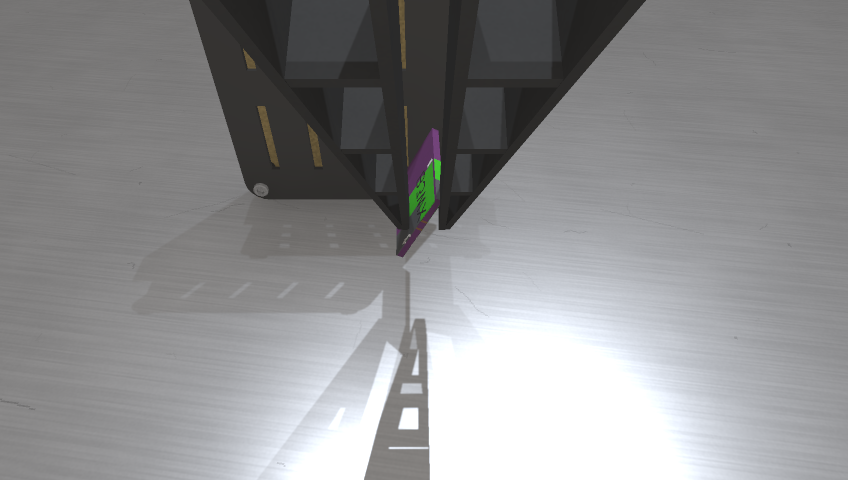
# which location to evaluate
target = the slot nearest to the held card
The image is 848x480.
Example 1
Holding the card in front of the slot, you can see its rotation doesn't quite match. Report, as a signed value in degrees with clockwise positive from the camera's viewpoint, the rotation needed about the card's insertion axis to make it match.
-27 degrees
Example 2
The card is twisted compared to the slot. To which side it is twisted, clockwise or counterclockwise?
Clockwise
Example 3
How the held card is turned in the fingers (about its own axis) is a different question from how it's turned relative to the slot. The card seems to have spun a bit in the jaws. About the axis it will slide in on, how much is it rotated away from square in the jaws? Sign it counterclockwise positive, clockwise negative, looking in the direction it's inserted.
-27°
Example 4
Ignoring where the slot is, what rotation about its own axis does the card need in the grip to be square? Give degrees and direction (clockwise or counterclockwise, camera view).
27° counterclockwise
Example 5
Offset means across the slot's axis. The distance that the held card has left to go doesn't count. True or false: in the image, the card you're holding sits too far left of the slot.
False
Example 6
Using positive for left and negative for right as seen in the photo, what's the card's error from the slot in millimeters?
-4.6 mm
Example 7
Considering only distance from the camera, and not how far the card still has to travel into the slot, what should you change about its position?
Move it farther from the camera
